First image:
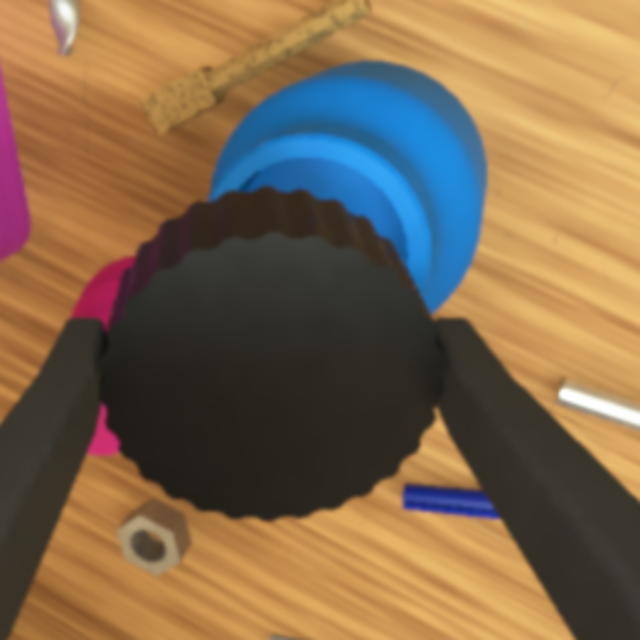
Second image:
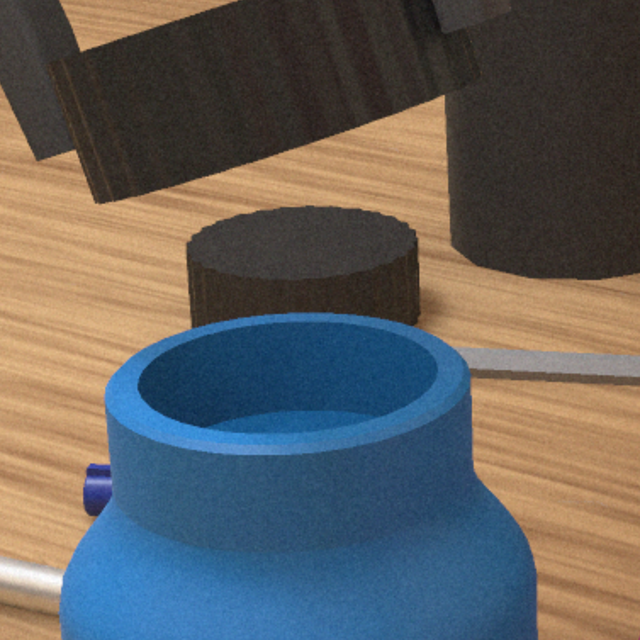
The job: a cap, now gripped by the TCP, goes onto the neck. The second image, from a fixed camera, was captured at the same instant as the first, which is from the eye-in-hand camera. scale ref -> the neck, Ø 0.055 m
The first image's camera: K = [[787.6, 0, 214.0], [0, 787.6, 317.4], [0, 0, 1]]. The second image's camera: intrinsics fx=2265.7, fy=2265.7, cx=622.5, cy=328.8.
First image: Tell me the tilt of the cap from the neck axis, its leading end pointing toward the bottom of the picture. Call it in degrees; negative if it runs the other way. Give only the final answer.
-7

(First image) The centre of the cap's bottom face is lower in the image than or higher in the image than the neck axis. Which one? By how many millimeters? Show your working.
Leading end at (264, 331), neck at (309, 254)
Gap along the axis ≈ 35.6 mm
Pushed straight on, it lands at (306, 274)
Its miss has a component of 20.3 px toward the bottom of the picture
Scale that way ≈ 4.07 px/mm
Offset = 20.3 / 4.07 = 5.0 mm
=> 5.0 mm lower

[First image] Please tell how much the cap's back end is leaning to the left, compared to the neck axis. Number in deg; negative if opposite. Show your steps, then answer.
Leading end at (264, 331)
20 mm back along its center line: (270, 389)
If it were straight, that would be at (232, 374)
The difference has a component of 36.8 px to the right
At about 5.59 px/mm, that's 36.8 / 5.59 = 6.6 mm
Its back end leans asin(6.6 / 20) = 19° that way, so its leading end points to the left
=> -19

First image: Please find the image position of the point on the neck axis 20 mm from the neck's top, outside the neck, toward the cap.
(287, 281)

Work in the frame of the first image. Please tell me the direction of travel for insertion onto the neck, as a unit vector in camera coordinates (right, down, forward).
[0.33, -0.36, 0.87]

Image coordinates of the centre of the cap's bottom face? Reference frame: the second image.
(290, 138)

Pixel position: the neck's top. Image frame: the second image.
(289, 374)

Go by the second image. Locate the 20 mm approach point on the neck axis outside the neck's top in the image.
(281, 249)

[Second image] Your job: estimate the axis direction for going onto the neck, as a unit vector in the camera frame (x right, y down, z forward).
[0.00, 0.93, 0.36]

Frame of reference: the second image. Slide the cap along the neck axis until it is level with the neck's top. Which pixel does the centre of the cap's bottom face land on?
(302, 362)

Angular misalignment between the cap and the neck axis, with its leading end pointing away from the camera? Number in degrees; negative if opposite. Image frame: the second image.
-13

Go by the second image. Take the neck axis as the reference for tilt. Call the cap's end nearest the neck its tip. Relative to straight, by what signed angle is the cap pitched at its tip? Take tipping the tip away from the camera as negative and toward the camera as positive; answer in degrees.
+13°
